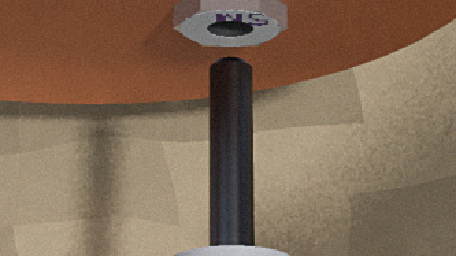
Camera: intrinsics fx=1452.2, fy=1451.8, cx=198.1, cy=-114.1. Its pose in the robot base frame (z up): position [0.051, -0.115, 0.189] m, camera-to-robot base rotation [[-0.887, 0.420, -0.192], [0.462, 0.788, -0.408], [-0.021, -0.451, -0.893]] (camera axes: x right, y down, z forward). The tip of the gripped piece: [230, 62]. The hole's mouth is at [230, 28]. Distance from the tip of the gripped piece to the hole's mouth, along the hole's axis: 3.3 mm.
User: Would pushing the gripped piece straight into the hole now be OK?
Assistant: Yes. It's lined up and straight, so push it straight in.

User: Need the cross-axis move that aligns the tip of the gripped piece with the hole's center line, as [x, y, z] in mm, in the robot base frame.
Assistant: [0.0, 0.0, 0.0]

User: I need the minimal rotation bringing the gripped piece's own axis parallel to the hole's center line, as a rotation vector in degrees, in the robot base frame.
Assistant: [0, 0, 0]

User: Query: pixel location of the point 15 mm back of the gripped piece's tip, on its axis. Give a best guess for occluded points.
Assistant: [231, 224]

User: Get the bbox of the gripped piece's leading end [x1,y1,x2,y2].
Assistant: [215, 57, 245, 67]

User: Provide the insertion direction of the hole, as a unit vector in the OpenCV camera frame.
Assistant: [0.01, -0.89, 0.45]

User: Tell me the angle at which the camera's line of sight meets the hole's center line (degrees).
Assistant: 69°

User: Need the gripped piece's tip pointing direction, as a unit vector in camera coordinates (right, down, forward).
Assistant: [0.01, -0.89, 0.45]

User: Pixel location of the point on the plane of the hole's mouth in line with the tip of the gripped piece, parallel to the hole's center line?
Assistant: [230, 28]

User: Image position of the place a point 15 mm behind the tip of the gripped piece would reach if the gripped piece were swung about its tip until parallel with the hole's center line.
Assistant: [230, 225]

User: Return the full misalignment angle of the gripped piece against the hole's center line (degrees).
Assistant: 0°
